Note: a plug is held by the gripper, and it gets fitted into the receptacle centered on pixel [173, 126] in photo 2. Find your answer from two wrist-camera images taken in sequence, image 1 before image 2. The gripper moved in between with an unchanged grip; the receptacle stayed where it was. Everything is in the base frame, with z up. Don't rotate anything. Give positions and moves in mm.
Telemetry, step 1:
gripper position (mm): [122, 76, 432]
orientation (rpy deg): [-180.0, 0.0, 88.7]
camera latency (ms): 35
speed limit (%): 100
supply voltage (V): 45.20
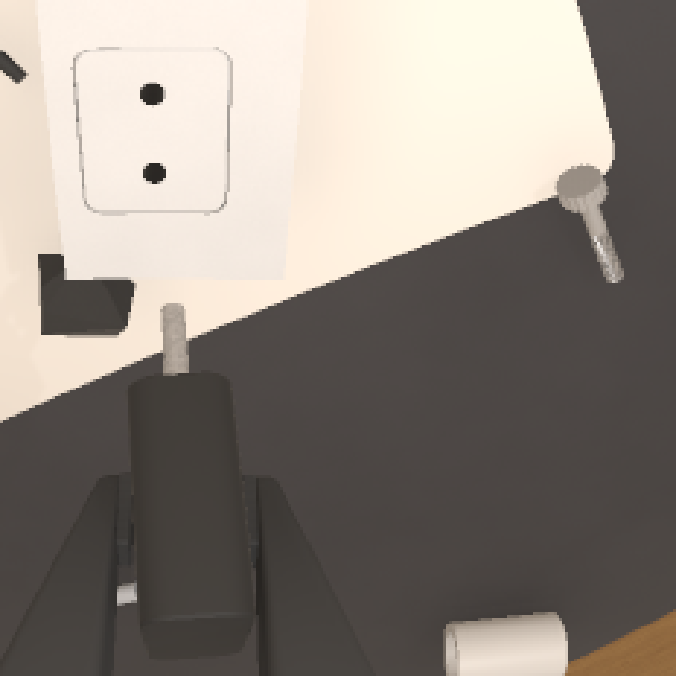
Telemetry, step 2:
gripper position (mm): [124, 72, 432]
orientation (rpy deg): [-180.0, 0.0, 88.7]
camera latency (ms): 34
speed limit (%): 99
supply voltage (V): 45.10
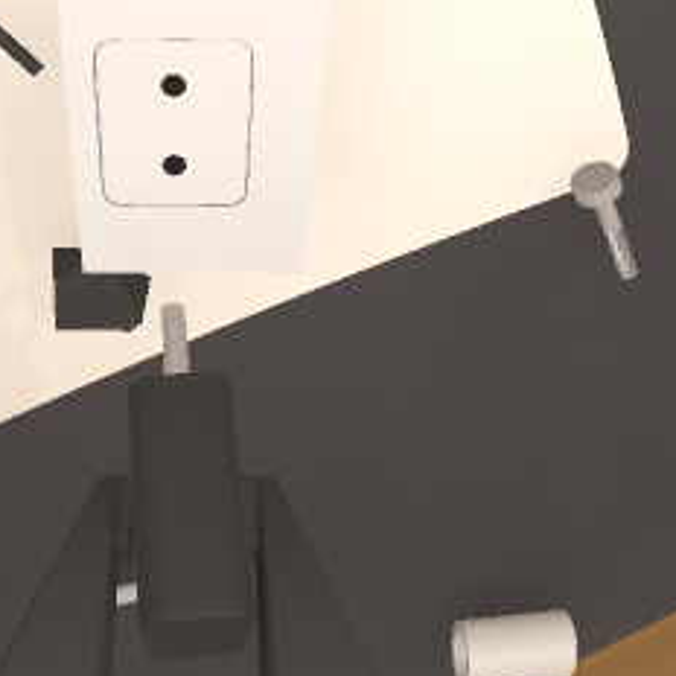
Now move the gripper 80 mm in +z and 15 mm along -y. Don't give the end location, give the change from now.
[0, -15, 80]
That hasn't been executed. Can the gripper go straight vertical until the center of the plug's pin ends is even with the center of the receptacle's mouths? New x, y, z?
[124, 72, 397]
